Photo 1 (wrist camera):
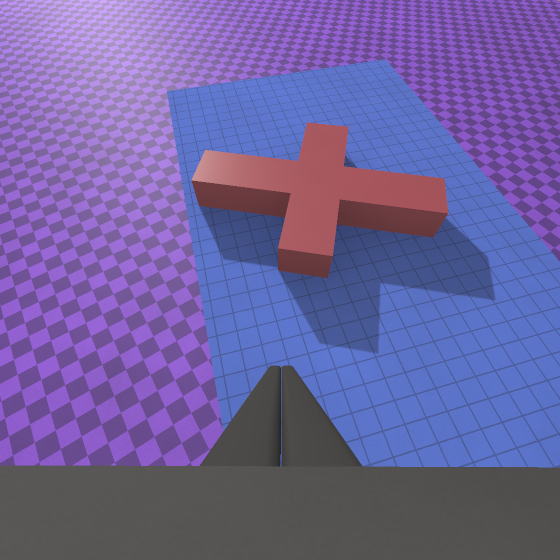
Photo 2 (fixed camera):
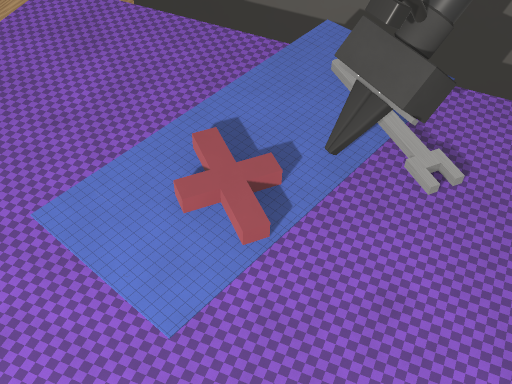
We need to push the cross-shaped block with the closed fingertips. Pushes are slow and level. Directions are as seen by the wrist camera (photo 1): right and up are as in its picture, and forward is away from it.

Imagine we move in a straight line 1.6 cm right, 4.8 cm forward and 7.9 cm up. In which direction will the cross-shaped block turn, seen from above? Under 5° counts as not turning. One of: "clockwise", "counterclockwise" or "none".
none
